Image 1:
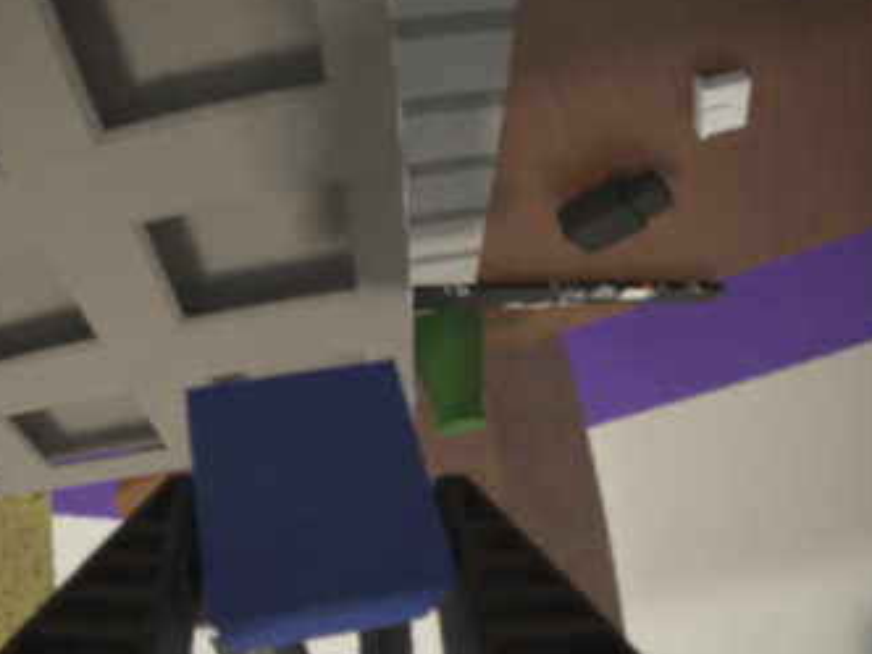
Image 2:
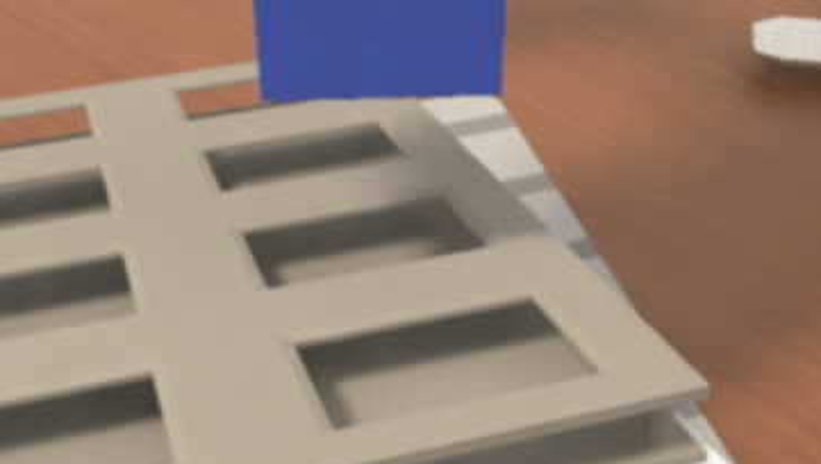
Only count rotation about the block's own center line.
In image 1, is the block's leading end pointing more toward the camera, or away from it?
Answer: Away
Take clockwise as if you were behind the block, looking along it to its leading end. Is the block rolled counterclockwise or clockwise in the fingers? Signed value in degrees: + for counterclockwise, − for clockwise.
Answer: -1
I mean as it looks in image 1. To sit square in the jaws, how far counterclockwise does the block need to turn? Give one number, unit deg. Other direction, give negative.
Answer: 1
